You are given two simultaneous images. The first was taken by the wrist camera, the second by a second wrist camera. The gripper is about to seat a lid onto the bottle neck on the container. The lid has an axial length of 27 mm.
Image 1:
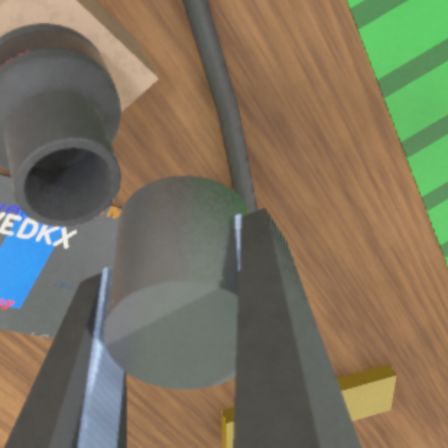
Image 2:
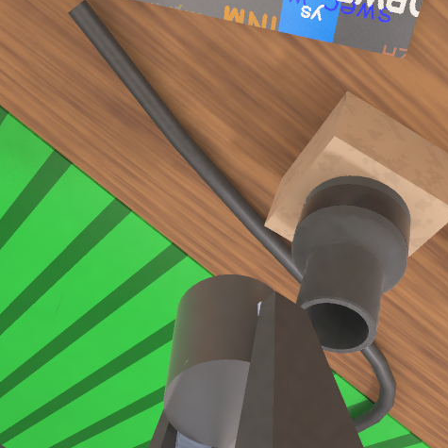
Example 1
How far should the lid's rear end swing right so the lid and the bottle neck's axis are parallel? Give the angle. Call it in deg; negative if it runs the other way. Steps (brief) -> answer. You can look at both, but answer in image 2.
Leading end at [231, 317]
20 mm back along its center line: [229, 381]
If it were straight, that would be at [205, 387]
The difference has a component of 22.1 px right
At about 4.72 px/mm, that's 22.1 / 4.72 = 4.7 mm
Its rear end leans asin(4.7 / 20) = 14° that way, so its leading end points left
So: -14
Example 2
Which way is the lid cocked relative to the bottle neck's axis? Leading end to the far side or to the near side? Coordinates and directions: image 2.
far side
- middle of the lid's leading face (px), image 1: [185, 227]
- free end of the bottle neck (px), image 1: [68, 185]
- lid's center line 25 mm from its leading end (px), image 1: [183, 330]
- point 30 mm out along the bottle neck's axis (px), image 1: [99, 299]
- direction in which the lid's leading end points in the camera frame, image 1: [0.02, -0.53, 0.85]
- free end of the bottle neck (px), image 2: [333, 326]
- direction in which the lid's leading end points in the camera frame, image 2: [0.02, -0.53, 0.85]
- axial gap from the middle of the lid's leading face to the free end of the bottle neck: 5.0 mm
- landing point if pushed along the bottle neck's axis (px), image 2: [237, 301]
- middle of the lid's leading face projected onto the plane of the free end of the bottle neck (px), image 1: [178, 212]
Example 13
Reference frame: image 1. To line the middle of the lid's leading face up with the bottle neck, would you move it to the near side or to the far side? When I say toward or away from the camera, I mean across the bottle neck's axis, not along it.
near side
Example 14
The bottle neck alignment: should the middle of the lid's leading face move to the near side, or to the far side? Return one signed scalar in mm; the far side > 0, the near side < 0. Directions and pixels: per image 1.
-15.7
